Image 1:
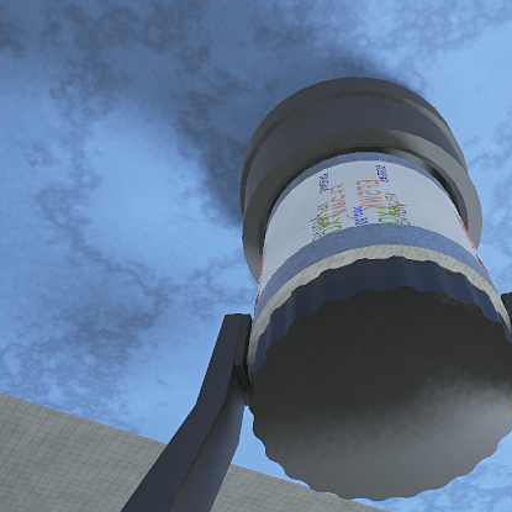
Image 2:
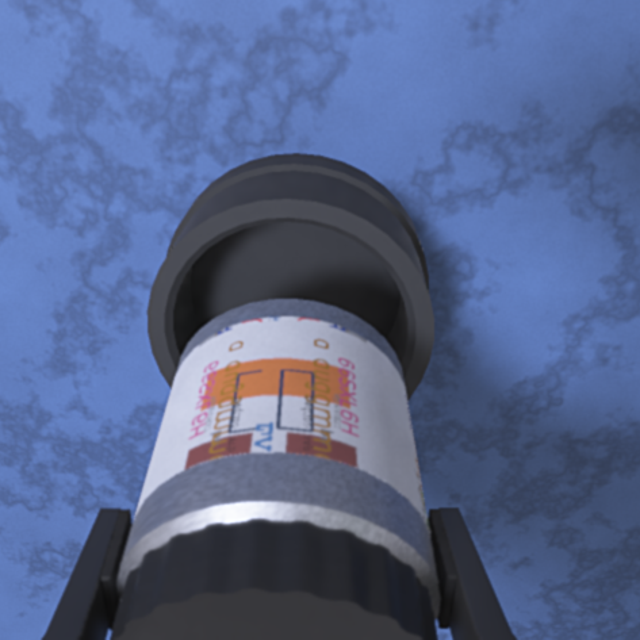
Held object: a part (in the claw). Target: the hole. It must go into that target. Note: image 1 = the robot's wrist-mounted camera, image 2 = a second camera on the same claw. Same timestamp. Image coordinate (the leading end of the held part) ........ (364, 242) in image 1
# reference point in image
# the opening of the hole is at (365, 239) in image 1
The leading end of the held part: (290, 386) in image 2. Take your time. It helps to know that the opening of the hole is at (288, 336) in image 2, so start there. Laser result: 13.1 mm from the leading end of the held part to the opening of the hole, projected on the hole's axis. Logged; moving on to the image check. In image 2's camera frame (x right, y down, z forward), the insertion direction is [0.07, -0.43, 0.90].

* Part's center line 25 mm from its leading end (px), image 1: (370, 283)
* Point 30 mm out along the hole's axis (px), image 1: (377, 295)
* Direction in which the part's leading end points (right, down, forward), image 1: [-0.12, -0.46, 0.88]
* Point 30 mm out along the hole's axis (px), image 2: (279, 400)
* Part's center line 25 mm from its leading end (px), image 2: (285, 459)
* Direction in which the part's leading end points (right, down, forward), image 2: [0.04, -0.54, 0.84]
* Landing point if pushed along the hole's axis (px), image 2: (293, 360)
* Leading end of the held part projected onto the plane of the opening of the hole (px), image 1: (359, 220)

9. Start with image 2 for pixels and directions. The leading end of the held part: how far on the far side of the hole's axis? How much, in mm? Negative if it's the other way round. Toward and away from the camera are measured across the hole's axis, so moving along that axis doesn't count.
+7.9

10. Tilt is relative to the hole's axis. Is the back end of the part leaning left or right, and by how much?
Right, 2.5°

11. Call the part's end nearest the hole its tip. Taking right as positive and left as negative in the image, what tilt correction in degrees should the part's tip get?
2.5°

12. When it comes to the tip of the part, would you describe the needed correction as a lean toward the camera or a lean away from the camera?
Away

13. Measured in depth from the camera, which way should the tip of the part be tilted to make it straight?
Away from the camera

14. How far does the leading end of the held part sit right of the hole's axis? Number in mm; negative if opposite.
+2.2

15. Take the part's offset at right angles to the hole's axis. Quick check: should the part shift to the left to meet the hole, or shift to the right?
It should shift to the left.

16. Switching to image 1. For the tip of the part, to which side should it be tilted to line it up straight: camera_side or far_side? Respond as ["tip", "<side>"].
["tip", "camera_side"]

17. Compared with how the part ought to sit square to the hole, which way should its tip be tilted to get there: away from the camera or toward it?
Toward it
